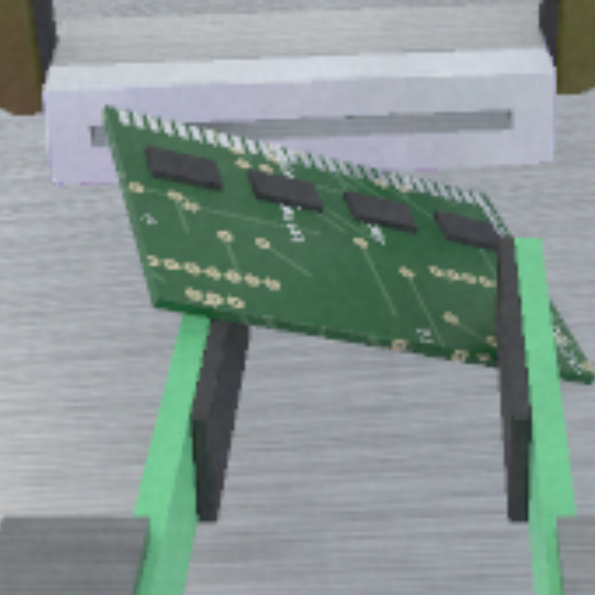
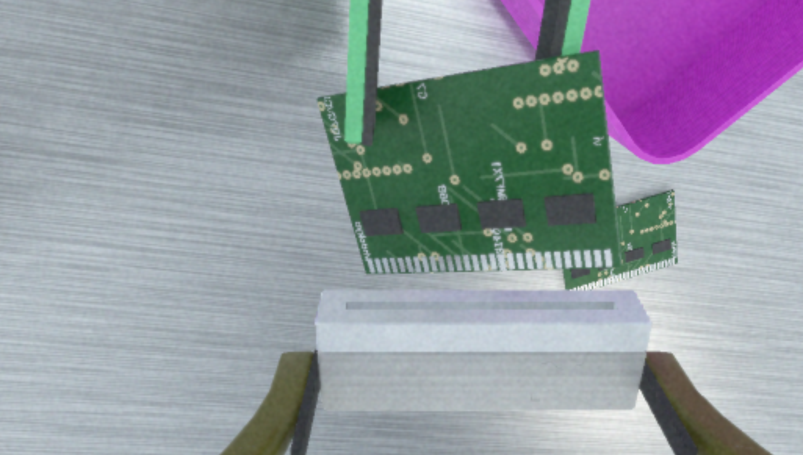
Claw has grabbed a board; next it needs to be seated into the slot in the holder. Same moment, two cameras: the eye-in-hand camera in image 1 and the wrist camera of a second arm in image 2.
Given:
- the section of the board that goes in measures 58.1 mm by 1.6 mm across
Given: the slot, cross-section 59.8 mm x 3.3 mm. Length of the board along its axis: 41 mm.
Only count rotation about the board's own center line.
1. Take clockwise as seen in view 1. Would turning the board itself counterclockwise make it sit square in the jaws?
Yes
